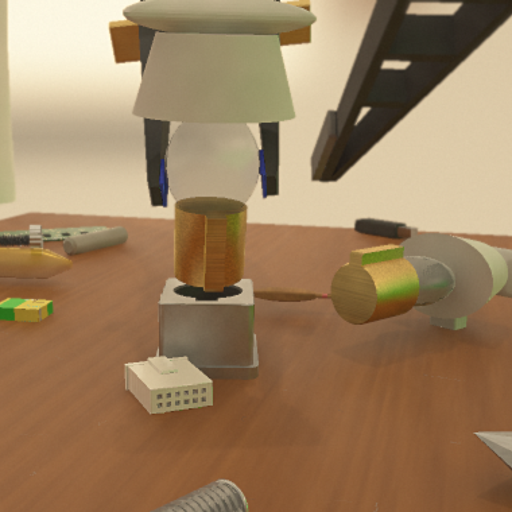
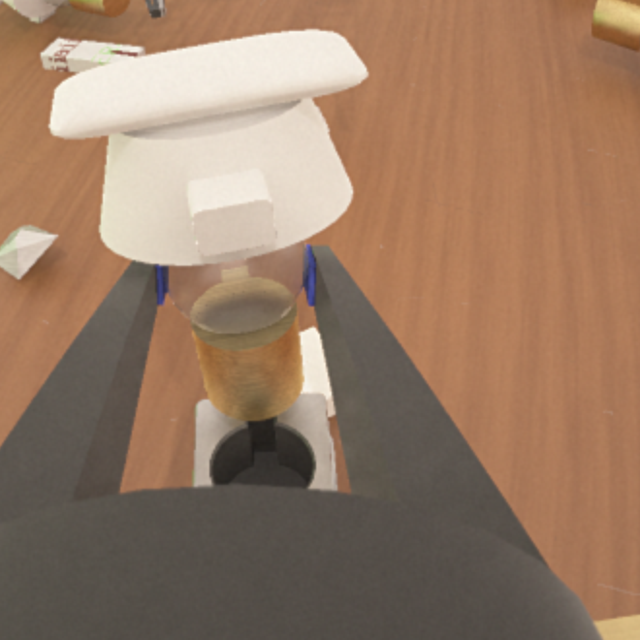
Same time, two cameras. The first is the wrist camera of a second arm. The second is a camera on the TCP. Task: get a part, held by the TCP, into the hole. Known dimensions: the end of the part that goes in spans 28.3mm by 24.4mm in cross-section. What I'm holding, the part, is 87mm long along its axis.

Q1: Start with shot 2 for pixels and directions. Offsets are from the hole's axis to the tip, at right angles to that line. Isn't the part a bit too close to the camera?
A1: No
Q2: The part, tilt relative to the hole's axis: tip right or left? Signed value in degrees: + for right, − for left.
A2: +1.2
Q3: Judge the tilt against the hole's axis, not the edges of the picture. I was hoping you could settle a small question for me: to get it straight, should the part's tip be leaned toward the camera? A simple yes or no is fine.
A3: No
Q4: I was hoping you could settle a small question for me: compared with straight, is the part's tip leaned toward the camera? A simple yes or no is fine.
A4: Yes
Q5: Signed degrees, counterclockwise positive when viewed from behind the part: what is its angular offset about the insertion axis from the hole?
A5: +8.4
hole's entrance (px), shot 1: (208, 290)
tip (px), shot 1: (208, 276)
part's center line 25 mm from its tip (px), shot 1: (211, 204)
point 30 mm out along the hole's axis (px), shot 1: (208, 208)
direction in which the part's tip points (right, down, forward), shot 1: [-0.03, 0.89, 0.45]
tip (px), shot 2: (255, 385)
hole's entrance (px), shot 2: (262, 465)
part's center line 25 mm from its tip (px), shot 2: (243, 310)
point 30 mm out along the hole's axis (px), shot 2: (252, 397)
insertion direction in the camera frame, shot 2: [0.11, 0.68, 0.72]
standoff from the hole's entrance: 9.2 mm
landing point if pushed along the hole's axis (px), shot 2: (257, 405)
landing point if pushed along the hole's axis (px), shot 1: (208, 301)
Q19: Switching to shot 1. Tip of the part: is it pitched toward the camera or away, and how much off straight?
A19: Away, 7.3°
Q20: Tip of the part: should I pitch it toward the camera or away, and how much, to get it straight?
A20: Toward, 7.3°
